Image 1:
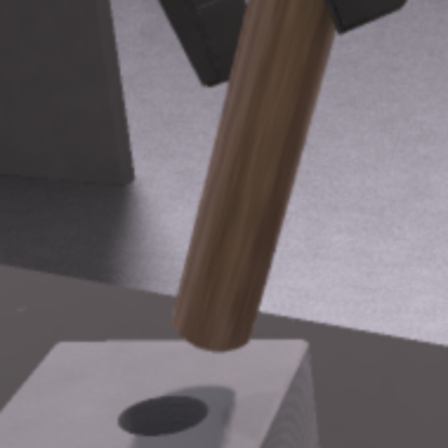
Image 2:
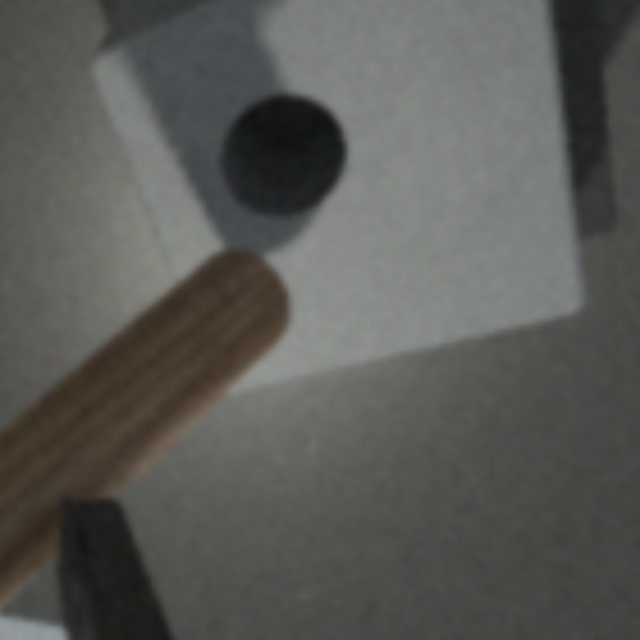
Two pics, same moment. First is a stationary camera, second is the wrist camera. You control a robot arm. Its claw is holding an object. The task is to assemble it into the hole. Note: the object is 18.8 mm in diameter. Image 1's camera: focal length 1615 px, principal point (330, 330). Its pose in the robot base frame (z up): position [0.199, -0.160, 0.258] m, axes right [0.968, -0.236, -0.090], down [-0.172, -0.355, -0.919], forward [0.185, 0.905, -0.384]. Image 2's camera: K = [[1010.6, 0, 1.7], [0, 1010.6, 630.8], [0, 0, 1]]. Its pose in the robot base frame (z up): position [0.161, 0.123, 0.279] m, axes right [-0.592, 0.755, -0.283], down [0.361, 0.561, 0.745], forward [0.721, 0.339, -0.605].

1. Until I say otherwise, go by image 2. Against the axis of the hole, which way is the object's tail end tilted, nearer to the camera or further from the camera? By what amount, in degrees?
3° further

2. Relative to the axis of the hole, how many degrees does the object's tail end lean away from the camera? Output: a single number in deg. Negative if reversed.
3

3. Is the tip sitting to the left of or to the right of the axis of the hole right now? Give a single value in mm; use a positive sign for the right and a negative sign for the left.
-0.1

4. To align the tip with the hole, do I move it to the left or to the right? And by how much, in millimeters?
0.1 mm right

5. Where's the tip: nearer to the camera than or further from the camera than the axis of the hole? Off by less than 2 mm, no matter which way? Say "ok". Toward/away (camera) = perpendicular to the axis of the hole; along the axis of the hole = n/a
further

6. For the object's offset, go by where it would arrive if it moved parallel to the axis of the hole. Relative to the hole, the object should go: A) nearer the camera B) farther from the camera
A
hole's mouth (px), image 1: (163, 415)
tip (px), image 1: (210, 332)
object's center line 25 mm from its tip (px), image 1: (233, 242)
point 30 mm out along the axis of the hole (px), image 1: (145, 291)
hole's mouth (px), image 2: (282, 158)
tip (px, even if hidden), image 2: (247, 296)
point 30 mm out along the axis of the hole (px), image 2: (259, 251)
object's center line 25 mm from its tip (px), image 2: (166, 368)
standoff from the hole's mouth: 13.7 mm
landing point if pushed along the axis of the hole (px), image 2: (257, 254)
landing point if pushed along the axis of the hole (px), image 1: (217, 386)
